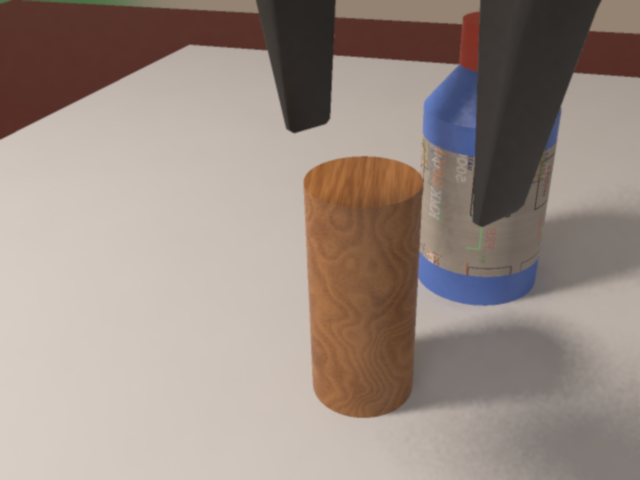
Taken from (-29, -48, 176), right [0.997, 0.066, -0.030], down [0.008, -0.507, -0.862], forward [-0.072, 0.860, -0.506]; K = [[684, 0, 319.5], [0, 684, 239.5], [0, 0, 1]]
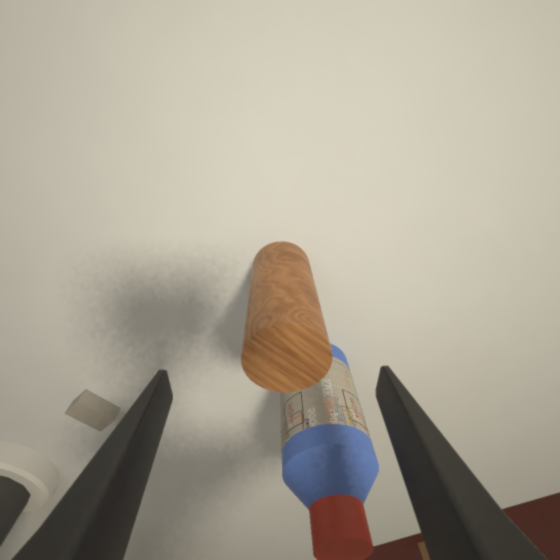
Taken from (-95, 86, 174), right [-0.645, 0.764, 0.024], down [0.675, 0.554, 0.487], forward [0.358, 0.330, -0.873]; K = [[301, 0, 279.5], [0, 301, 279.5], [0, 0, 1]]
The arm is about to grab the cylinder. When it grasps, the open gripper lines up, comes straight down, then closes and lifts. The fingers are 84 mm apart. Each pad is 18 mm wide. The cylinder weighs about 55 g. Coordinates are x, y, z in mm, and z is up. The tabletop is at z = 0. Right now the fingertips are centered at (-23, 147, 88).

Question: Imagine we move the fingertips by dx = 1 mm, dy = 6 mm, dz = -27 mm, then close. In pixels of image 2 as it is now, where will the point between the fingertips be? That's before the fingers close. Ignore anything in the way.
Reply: (282, 345)

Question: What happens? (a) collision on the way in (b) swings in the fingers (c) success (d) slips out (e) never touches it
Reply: c
